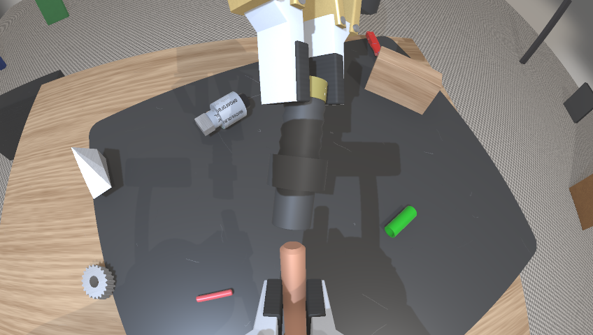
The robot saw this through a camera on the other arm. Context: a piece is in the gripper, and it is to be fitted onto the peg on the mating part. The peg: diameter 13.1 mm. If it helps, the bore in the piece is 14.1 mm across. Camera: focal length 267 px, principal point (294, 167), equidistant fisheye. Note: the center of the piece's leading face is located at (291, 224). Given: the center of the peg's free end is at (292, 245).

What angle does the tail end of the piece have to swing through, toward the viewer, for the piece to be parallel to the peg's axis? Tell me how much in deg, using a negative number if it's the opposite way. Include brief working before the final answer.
If it were straight, the piece would be seen about 67° from end-on
It's seen about 75° from end-on
Its tail end leans 75 - 67 = 8° away from the viewer, so its leading end points toward the viewer
Answer: 8
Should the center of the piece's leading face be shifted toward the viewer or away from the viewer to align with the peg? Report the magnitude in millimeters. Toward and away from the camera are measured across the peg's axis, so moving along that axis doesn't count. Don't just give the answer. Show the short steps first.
Leading end at (291, 224), peg at (292, 245)
Gap along the axis ≈ 12.0 mm
Pushed straight on, it lands at (291, 246)
Its miss has a component of 1.5 px toward the viewer
Scale that way ≈ 0.9 px/mm
Offset = 1.5 / 0.9 = 1.7 mm
Answer: away, 1.7 mm
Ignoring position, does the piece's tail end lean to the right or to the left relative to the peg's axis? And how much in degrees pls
right, 8°
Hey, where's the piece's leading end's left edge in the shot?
(271, 222)
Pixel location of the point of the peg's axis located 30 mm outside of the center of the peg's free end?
(290, 188)
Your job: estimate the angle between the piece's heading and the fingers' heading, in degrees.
11°
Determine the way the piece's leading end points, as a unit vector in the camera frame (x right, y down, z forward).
[-0.11, 0.99, 0.04]
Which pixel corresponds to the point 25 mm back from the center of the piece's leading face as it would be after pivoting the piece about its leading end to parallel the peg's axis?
(289, 174)
